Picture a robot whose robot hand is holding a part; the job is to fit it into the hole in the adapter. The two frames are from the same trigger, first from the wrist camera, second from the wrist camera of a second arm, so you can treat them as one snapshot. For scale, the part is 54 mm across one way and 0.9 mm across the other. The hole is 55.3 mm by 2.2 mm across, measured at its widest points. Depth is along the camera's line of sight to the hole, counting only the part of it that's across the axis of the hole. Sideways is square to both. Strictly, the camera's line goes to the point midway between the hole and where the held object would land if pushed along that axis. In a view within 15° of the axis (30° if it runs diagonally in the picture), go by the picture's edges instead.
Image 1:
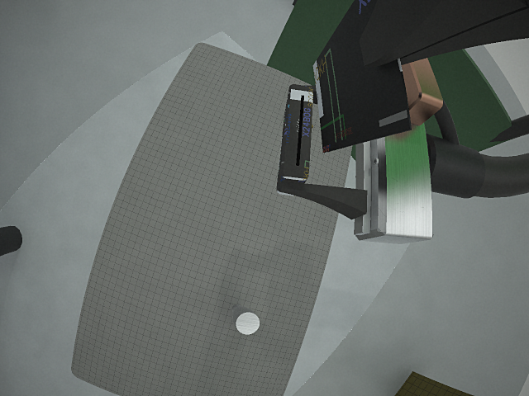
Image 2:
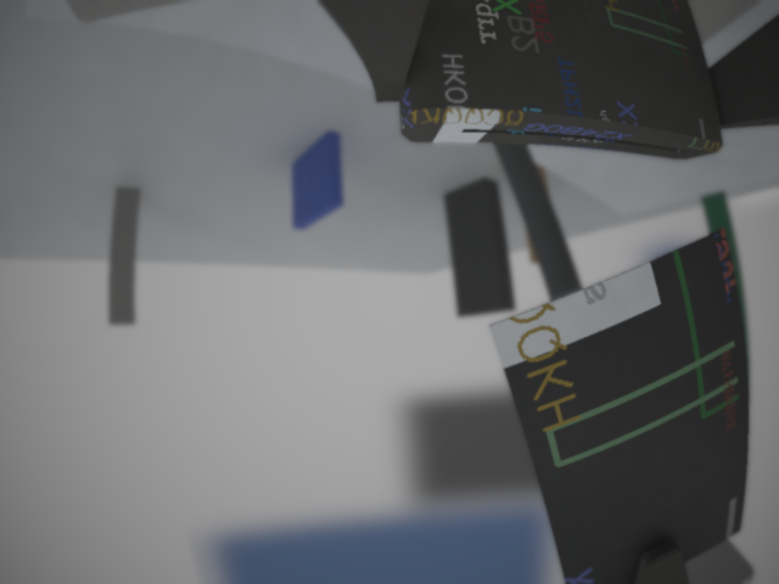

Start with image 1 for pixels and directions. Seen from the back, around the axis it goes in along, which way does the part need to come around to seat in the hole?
Clockwise
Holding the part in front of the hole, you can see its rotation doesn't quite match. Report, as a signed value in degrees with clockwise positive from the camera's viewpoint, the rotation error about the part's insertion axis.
-12 degrees
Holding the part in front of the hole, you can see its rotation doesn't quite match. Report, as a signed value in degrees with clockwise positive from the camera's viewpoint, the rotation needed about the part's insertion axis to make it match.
+12 degrees
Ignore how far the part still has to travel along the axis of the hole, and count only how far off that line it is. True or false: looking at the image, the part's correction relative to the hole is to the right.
False
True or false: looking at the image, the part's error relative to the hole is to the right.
True
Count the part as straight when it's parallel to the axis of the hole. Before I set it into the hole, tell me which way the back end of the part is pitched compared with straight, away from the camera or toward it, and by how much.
Toward the camera by 17°
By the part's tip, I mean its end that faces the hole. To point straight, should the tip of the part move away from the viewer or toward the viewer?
toward
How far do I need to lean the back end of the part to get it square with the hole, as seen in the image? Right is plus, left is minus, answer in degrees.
-8°
